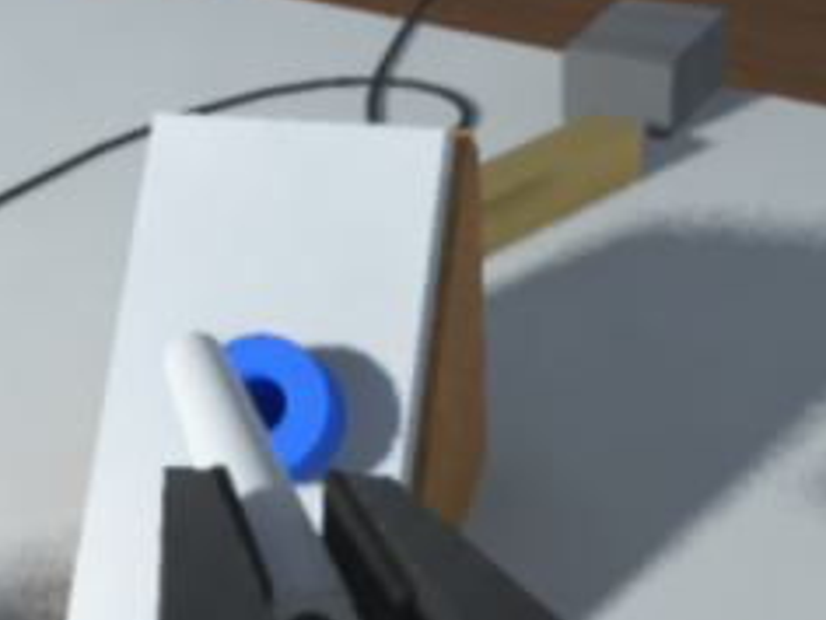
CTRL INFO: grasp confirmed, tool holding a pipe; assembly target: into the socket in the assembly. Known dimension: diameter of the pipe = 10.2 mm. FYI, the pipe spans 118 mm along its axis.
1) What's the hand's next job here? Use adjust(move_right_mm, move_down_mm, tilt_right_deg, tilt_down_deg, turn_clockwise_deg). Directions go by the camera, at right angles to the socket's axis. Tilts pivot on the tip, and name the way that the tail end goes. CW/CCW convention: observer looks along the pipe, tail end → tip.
adjust(0.0, 0.0, -20, -24, 0)

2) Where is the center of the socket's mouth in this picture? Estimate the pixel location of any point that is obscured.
[257, 403]

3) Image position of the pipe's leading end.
[196, 362]

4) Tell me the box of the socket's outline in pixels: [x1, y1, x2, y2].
[229, 374, 286, 432]

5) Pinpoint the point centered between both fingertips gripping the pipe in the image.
[271, 543]

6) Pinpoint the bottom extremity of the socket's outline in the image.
[259, 432]

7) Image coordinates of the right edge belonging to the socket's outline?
[286, 401]

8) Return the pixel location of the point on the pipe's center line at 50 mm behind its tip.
[229, 445]

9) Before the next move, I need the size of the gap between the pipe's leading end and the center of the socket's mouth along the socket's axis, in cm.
3.81 cm

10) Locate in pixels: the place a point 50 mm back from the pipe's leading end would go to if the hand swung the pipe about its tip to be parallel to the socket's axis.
[87, 291]

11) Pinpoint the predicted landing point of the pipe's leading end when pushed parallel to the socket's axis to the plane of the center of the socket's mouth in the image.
[257, 403]
